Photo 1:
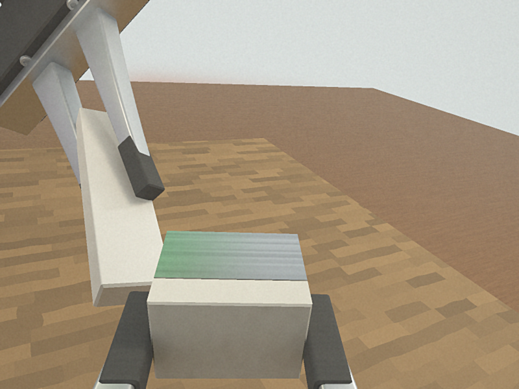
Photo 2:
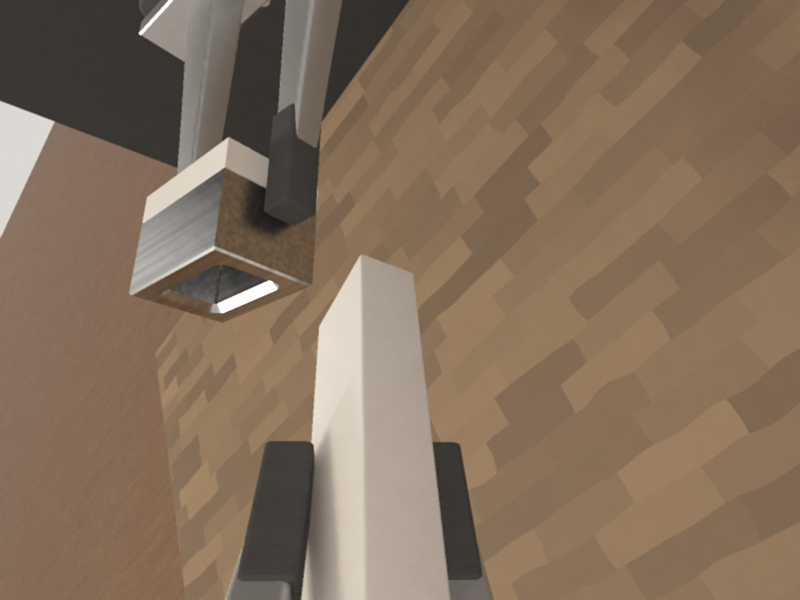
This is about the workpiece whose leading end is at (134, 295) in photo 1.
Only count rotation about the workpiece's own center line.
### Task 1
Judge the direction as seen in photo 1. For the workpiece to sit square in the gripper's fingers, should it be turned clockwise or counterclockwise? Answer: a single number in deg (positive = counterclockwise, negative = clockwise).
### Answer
-24
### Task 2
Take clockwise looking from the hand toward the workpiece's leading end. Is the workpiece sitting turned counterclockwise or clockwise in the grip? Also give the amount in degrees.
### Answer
clockwise, 24°
